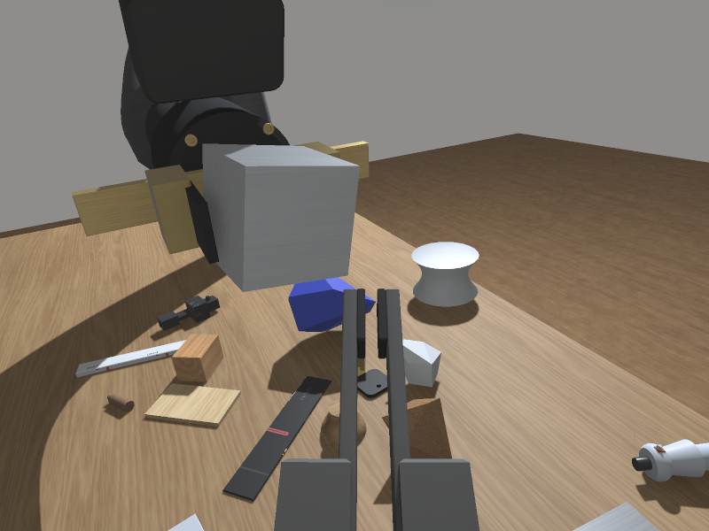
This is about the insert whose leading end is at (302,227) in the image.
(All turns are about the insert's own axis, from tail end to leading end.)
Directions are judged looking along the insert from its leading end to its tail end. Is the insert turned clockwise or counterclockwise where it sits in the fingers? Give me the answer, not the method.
clockwise
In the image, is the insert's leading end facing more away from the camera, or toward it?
toward
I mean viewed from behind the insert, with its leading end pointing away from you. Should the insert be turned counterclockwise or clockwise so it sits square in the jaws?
clockwise
